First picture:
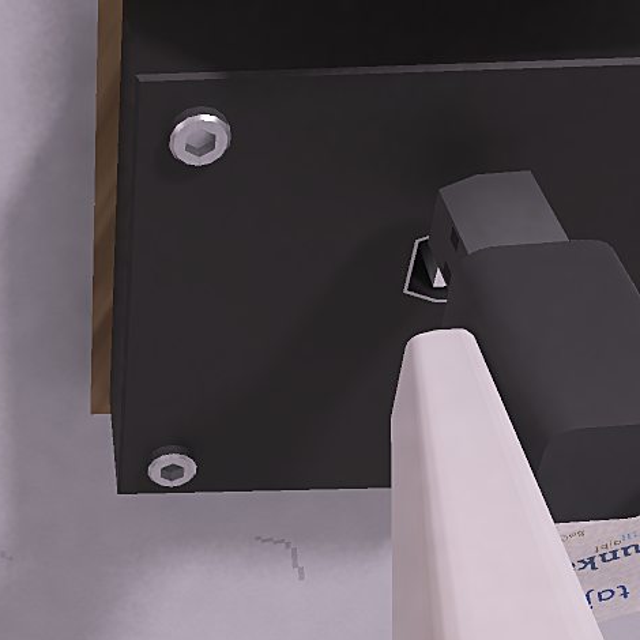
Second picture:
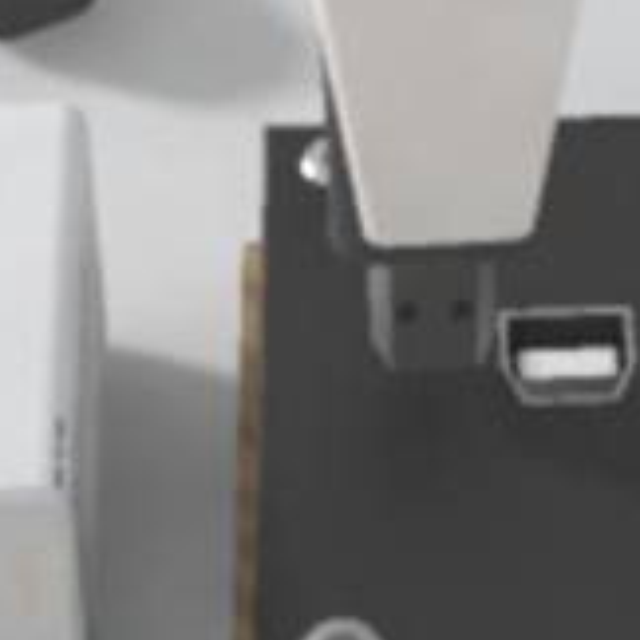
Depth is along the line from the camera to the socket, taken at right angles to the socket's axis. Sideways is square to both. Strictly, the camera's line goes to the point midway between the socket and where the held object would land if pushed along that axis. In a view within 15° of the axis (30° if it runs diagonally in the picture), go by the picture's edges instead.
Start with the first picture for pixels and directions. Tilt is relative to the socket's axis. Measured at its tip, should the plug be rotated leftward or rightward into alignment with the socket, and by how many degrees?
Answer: Rightward, 2.0°

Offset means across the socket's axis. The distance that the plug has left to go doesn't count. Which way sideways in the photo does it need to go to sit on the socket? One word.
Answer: left

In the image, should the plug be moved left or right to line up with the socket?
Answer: Left

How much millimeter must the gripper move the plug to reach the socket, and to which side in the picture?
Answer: 3.3 mm to the left

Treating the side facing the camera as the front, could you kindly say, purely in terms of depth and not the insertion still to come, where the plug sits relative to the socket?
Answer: In front of it
